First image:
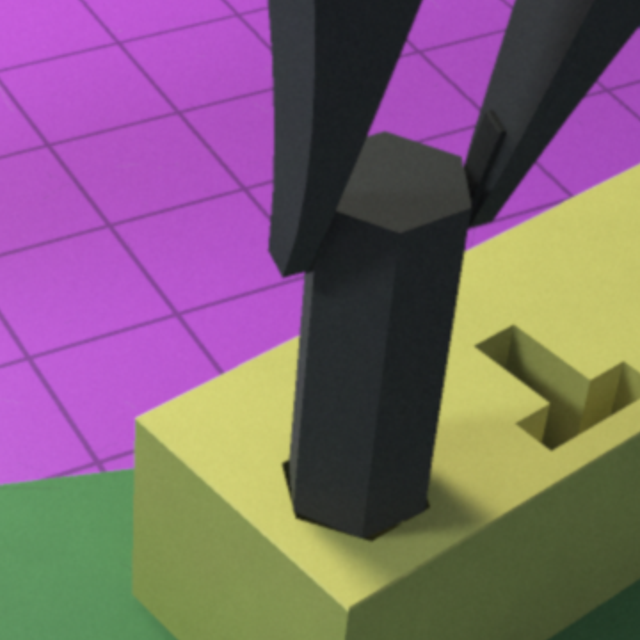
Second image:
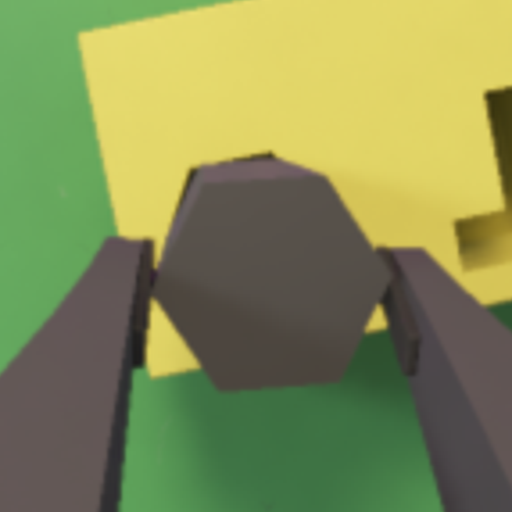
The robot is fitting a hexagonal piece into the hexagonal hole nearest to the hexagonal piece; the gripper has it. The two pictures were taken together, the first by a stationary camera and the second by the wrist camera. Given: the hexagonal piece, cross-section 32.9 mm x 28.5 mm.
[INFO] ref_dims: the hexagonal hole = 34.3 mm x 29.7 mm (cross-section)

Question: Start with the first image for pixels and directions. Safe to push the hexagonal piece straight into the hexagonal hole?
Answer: No. Roll the hexagonal piece 7.7° anticlockwise, as seen from its tail end. Then guide it straight in.
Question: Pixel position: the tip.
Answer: (356, 484)
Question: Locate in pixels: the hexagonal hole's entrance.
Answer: (355, 485)
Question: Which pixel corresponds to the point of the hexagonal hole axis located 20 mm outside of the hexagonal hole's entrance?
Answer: (363, 417)
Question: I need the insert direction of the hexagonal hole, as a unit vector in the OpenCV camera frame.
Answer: [-0.04, 0.74, 0.68]
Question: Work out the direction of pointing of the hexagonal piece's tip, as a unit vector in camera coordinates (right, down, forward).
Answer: [-0.04, 0.73, 0.68]
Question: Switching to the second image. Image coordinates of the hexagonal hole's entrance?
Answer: (245, 230)
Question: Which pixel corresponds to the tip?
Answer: (246, 230)
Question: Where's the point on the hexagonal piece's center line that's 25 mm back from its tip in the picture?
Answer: (252, 243)
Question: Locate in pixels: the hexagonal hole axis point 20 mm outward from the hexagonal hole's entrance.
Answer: (250, 240)
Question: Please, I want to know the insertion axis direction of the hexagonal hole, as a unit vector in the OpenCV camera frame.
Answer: [-0.09, -0.06, 0.99]
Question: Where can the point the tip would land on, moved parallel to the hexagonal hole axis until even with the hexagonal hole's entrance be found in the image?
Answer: (246, 230)
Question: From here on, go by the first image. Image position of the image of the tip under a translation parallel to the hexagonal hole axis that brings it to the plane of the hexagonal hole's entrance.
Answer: (355, 485)
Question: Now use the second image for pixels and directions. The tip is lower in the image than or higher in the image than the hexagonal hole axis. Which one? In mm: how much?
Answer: lower, 0.1 mm
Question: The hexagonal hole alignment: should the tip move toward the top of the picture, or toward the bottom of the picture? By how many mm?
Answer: up, 0.1 mm
